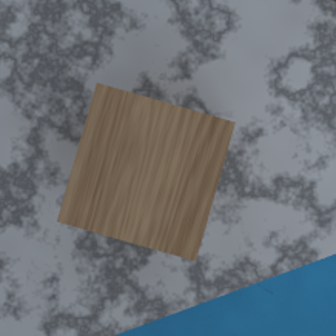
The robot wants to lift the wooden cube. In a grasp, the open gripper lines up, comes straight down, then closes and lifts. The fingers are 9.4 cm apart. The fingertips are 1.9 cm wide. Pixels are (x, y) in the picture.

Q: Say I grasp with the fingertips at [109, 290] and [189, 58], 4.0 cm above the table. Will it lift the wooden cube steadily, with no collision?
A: Yes.
